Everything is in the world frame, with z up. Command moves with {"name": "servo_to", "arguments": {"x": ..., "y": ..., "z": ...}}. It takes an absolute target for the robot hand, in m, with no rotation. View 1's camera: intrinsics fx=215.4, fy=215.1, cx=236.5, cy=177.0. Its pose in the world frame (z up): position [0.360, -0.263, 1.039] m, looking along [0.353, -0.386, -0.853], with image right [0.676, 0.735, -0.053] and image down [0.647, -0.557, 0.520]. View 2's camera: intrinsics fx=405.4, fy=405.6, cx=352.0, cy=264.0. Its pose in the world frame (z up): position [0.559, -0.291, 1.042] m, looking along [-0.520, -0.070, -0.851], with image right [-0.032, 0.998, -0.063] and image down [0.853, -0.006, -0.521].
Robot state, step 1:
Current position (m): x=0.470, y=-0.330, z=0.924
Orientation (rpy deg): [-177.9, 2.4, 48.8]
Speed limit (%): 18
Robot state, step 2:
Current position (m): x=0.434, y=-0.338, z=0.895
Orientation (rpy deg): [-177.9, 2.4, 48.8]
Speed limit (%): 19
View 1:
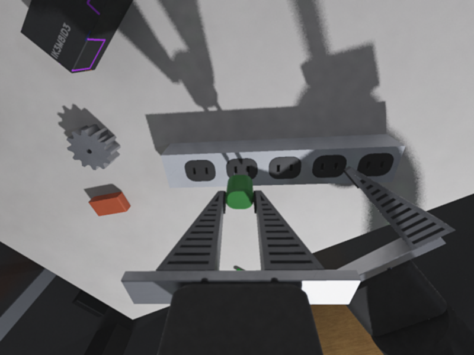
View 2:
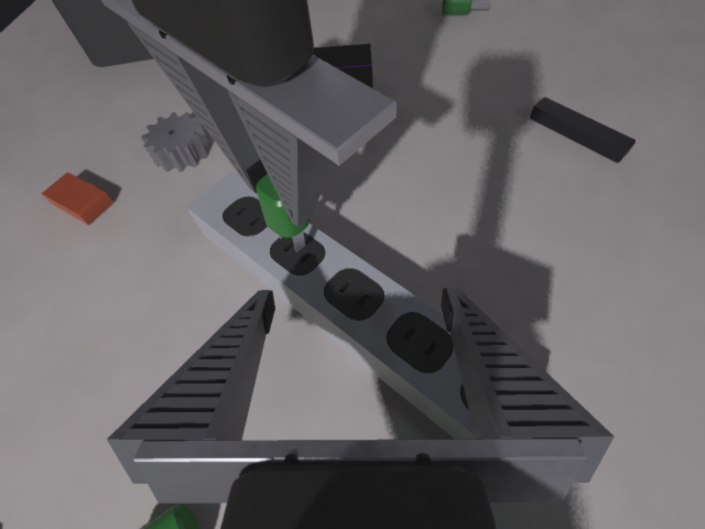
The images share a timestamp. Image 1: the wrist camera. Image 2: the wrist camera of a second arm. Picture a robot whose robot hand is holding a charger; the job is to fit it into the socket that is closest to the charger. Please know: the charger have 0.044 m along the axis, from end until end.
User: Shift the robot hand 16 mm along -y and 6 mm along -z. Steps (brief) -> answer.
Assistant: Now at x=0.434, y=-0.338, z=0.895
Move by x=0.000, y=-0.016, z=-0.006
x: 0.434 + 0.000 = 0.434
y: -0.338 - 0.016 = -0.354
z: 0.895 - 0.006 = 0.889
Answer: {"name": "servo_to", "arguments": {"x": 0.434, "y": -0.354, "z": 0.889}}
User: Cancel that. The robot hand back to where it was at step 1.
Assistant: {"name": "servo_to", "arguments": {"x": 0.470, "y": -0.330, "z": 0.924}}
